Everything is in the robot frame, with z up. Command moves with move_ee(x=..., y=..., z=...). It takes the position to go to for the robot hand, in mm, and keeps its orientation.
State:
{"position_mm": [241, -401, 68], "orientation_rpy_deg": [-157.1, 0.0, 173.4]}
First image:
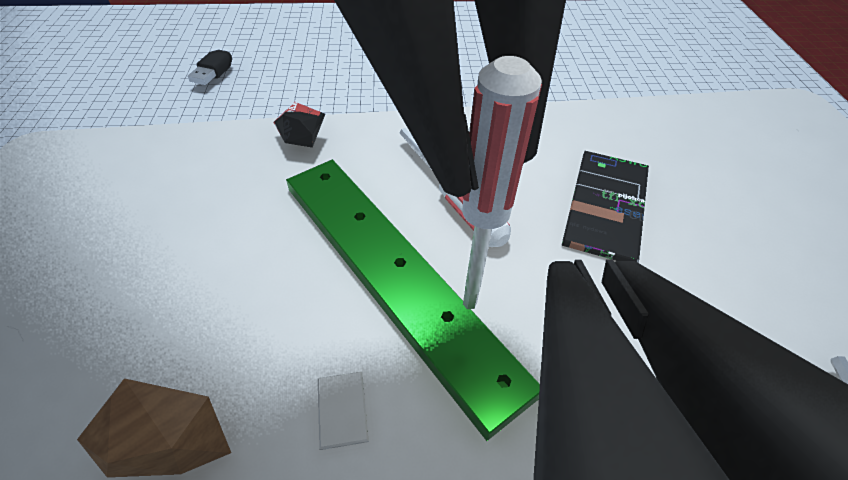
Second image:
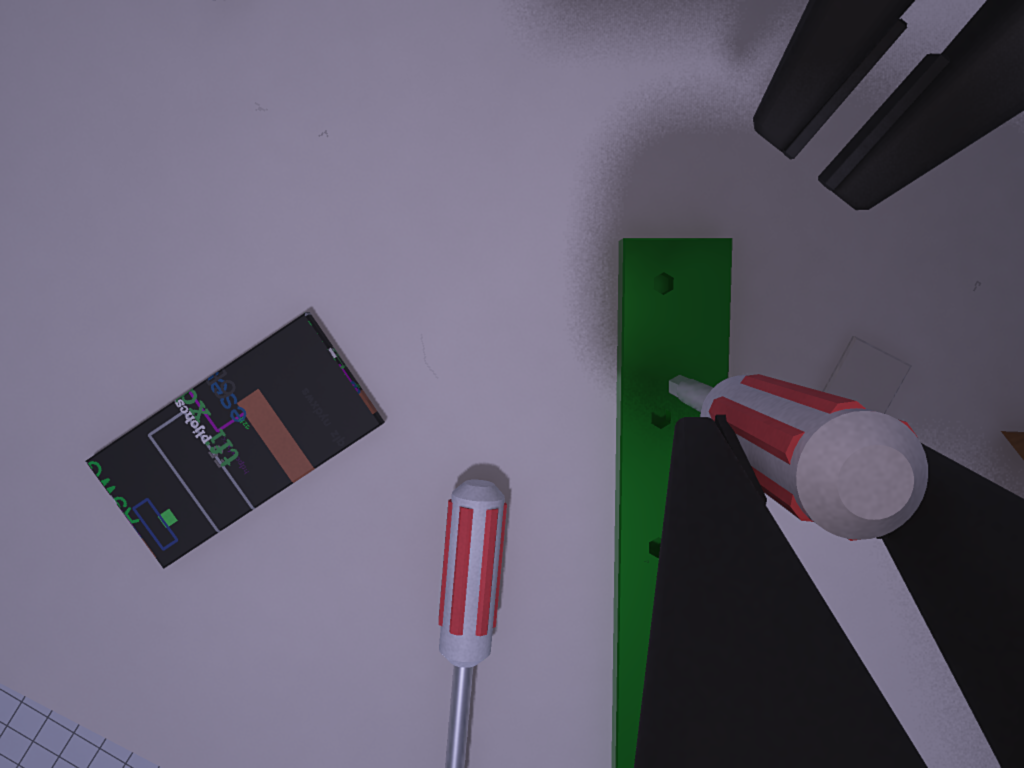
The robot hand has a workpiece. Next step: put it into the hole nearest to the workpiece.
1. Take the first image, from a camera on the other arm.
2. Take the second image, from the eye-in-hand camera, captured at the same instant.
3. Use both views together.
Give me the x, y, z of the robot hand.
[241, -401, 68]
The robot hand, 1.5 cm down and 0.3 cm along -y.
move_ee(x=241, y=-404, z=53)
